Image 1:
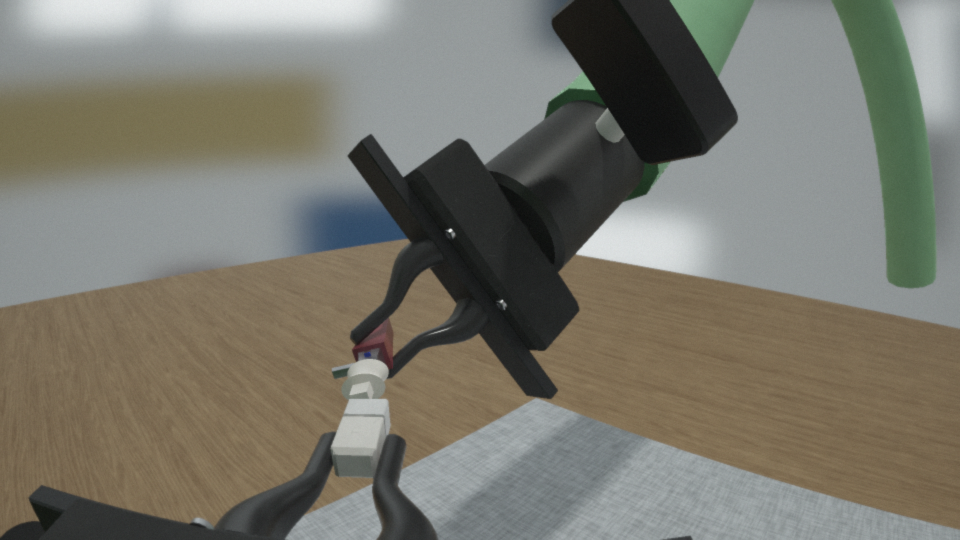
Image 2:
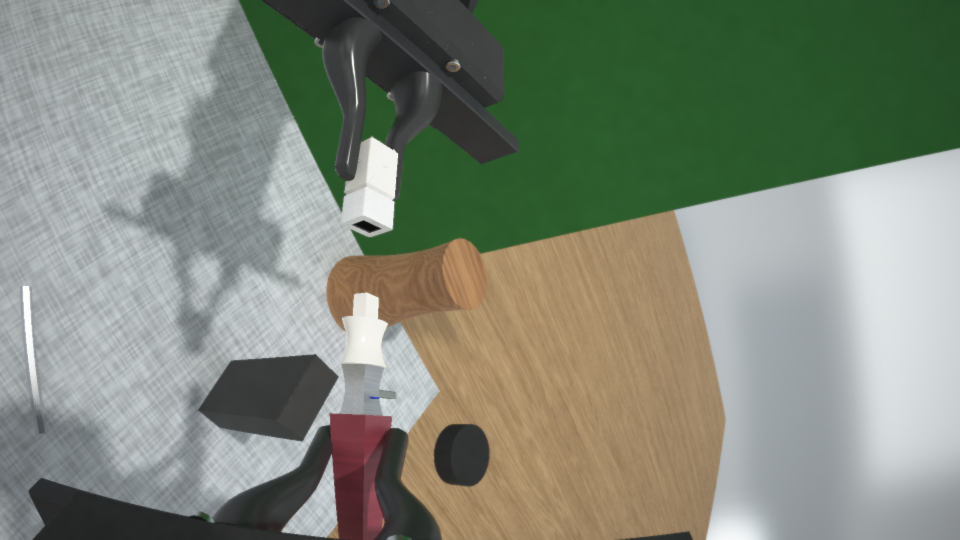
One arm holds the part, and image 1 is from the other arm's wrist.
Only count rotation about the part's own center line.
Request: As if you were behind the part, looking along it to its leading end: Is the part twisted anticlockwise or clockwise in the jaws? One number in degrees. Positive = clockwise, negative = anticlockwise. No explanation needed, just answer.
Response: -21
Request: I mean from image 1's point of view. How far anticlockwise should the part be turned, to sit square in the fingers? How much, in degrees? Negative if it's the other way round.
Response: 21
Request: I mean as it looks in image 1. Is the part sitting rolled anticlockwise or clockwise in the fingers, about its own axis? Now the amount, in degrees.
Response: 21° clockwise
